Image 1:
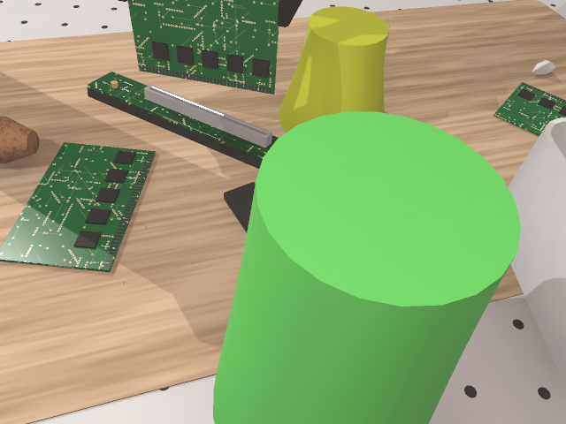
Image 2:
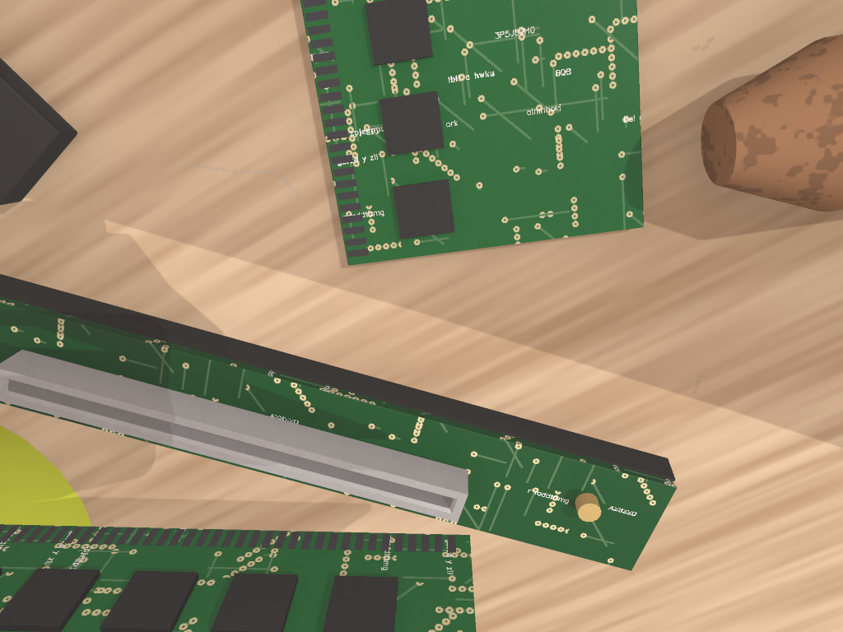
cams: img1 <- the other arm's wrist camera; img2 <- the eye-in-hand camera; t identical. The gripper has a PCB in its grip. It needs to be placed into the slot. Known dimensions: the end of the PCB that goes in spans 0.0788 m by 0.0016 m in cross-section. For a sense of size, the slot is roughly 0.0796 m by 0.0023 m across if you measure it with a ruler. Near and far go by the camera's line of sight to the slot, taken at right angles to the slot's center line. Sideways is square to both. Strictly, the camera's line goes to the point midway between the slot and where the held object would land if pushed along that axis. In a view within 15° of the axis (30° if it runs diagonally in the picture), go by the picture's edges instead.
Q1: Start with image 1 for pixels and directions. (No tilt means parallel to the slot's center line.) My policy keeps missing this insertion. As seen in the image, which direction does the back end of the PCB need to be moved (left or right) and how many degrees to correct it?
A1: Right, 2.2 degrees
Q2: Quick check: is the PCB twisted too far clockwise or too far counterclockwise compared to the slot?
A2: counterclockwise
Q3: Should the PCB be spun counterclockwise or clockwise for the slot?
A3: Clockwise
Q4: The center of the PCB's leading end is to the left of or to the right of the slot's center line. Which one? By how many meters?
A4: 0.000 m
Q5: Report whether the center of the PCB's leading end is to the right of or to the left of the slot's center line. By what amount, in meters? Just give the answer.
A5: 0.000 m
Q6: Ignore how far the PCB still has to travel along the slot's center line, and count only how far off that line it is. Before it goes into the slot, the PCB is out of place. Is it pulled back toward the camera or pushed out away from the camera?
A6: Pushed out
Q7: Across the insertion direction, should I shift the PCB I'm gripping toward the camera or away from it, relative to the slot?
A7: I should shift it toward the camera.
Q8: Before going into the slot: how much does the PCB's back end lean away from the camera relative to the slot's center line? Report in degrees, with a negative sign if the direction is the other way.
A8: -0.4
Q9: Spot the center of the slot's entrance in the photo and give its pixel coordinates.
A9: [205, 109]
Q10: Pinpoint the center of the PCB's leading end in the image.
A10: [206, 82]
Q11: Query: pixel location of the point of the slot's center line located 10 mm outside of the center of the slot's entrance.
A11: [205, 94]
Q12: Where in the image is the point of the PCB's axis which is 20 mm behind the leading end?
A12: [204, 48]
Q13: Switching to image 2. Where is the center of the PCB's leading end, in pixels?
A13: [217, 532]
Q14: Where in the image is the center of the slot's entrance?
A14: [232, 447]
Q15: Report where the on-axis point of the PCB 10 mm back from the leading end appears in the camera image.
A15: [192, 582]
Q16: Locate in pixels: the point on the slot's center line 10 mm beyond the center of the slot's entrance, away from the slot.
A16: [210, 483]
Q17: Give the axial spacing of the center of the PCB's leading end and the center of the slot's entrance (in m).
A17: 0.014 m
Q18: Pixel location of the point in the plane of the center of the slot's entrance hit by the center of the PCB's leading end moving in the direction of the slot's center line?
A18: [247, 476]
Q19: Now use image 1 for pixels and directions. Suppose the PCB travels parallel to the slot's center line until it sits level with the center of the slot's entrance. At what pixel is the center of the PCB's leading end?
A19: [206, 103]
